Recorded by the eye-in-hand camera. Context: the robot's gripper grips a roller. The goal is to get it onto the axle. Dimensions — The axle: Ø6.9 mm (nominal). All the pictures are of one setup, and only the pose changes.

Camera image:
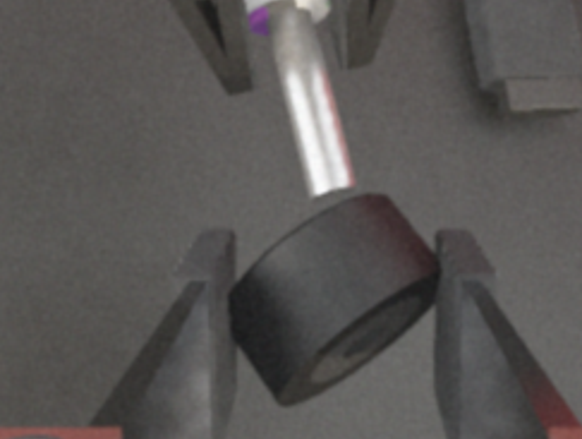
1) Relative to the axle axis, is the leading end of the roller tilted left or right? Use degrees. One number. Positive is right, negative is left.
-21.9
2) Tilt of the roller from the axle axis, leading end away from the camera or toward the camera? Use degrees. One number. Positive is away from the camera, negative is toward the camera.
7.9
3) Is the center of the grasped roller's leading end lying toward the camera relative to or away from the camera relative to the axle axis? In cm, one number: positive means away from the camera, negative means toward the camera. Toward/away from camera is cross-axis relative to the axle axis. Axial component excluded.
1.16

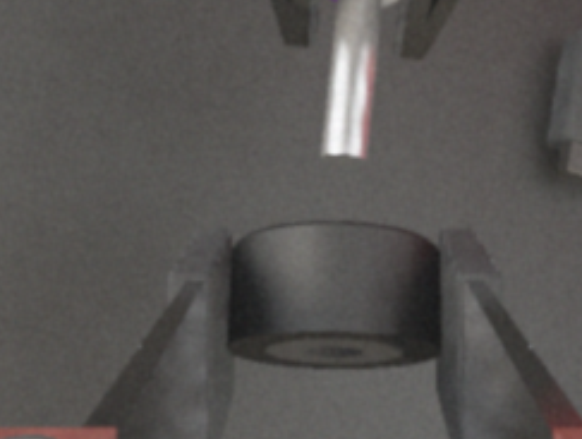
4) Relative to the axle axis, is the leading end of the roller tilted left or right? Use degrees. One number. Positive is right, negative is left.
-4.7
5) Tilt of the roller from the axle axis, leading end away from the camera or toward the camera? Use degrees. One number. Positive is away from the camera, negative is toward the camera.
4.0
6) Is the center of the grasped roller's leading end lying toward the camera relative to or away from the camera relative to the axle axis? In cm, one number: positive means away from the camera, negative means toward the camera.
0.52
